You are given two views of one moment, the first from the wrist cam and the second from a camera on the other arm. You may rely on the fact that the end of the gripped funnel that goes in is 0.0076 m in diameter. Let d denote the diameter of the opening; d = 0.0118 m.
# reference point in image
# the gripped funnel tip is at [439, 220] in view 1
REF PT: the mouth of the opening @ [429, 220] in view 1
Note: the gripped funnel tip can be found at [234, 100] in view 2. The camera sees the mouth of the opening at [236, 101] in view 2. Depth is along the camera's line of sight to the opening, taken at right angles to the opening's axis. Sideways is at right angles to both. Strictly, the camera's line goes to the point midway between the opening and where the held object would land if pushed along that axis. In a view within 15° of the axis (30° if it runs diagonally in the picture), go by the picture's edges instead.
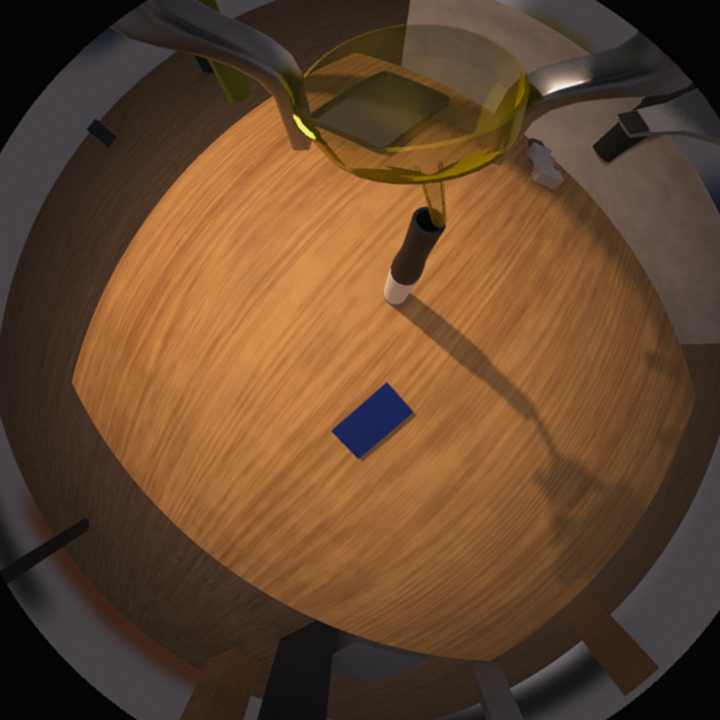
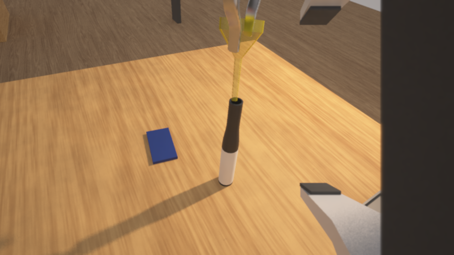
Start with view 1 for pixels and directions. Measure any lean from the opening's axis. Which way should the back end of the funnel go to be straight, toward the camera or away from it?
Away from the camera, by 14°.

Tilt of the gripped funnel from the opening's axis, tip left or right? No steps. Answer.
right

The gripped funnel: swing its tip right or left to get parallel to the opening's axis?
left

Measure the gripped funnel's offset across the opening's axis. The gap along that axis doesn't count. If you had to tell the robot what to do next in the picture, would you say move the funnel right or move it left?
I'd say move it left.

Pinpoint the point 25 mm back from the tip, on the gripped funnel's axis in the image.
[434, 194]

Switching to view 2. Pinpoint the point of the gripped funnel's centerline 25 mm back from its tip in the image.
[236, 76]

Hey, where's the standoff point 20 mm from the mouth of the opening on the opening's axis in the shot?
[238, 84]

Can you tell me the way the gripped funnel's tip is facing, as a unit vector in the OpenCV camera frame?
[-0.08, 0.92, 0.38]

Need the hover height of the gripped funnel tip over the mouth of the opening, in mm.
2.8

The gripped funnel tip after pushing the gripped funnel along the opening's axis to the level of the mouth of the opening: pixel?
[234, 102]

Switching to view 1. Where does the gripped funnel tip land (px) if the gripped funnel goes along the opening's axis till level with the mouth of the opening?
[437, 223]

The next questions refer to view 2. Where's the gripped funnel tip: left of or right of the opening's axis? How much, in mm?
2.1 mm left

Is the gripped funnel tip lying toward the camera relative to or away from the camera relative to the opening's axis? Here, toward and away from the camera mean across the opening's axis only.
toward
